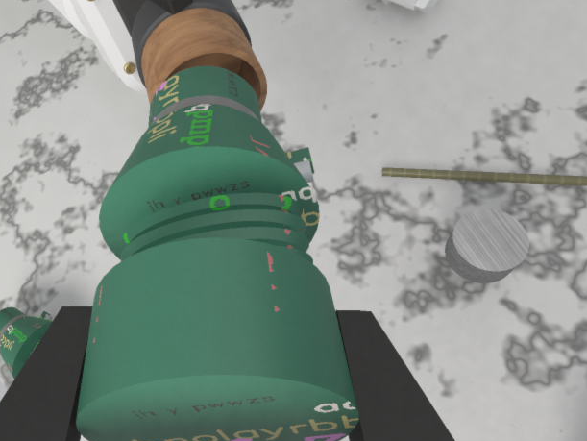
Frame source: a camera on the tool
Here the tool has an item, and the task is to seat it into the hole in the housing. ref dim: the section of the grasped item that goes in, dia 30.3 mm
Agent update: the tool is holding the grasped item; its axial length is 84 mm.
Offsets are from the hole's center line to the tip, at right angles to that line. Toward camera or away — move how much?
5.4 mm away from the camera.
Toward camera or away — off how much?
5.4 mm toward the camera.
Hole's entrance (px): (209, 100)
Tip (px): (204, 111)
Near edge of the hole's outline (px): (194, 57)
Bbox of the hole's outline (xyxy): [157, 52, 260, 141]
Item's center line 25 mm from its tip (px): (206, 175)
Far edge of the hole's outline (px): (222, 137)
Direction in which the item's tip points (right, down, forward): [0.00, -0.75, 0.66]
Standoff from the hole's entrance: 10.6 mm
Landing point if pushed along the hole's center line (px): (197, 89)
